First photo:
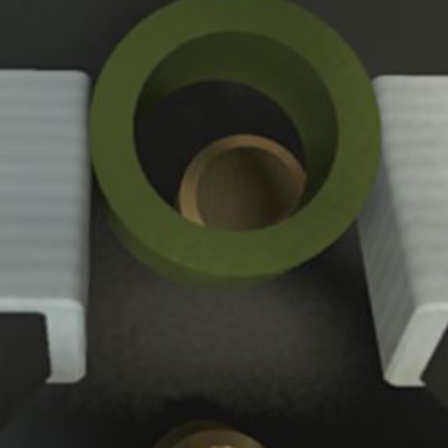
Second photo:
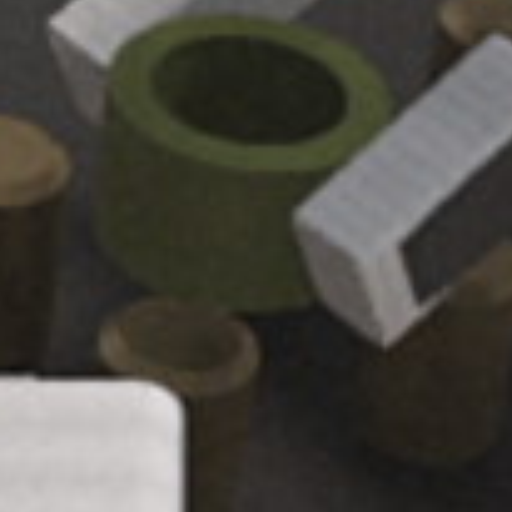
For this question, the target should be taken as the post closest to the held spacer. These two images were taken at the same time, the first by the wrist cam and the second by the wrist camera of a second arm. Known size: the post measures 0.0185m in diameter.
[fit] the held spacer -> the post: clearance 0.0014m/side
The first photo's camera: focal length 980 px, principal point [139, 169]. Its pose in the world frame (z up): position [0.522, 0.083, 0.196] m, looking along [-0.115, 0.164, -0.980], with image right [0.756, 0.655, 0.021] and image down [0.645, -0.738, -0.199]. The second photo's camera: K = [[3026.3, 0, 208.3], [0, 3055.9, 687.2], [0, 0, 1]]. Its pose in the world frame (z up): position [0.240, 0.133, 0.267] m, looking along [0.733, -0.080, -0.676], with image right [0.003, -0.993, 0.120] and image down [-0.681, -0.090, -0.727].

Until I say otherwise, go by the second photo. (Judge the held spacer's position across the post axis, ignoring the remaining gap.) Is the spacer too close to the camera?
Yes.
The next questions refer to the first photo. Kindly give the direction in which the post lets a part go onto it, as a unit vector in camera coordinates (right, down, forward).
[-0.02, 0.20, 0.98]
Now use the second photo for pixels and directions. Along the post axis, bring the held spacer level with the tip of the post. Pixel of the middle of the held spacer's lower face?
[209, 362]
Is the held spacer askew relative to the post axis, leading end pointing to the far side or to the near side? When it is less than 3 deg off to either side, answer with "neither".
neither
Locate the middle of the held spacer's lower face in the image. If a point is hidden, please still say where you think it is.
[228, 230]
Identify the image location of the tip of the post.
[181, 333]
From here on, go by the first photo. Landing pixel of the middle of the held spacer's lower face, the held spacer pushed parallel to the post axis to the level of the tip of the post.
[205, 190]
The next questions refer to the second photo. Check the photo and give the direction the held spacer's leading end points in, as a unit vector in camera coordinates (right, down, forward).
[-0.12, 0.73, 0.68]
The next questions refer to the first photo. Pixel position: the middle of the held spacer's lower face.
[218, 164]
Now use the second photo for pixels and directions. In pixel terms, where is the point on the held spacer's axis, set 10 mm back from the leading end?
[240, 151]
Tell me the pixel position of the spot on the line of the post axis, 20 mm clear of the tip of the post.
[202, 184]
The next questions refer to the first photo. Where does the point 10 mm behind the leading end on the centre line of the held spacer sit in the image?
[227, 145]
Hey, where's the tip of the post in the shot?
[247, 196]
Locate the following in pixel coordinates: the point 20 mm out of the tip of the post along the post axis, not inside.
[269, 167]
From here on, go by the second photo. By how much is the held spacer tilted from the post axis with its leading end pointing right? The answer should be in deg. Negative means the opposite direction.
0.0
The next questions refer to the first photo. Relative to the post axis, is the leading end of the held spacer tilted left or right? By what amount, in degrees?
0.0 deg
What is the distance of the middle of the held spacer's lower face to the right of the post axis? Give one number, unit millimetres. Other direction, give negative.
-6
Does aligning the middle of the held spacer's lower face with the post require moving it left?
no
